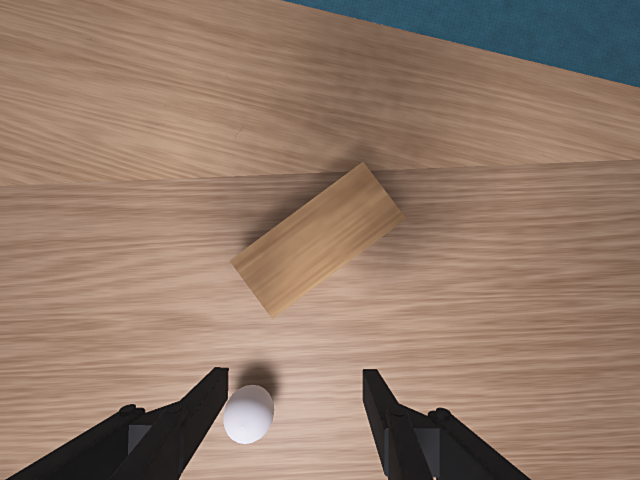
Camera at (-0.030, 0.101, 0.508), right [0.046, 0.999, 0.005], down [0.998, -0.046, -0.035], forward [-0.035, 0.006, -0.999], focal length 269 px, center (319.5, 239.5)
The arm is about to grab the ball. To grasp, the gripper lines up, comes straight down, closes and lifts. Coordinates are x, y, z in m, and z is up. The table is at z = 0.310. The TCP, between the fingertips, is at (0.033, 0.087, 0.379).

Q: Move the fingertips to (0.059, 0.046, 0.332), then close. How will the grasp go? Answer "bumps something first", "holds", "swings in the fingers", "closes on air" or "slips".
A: slips

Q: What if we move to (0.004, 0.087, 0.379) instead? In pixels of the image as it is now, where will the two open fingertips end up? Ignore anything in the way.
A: (226, 321) and (359, 323)

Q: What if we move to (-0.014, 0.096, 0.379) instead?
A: (243, 282) and (376, 284)

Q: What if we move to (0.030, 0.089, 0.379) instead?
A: (231, 377) and (365, 379)
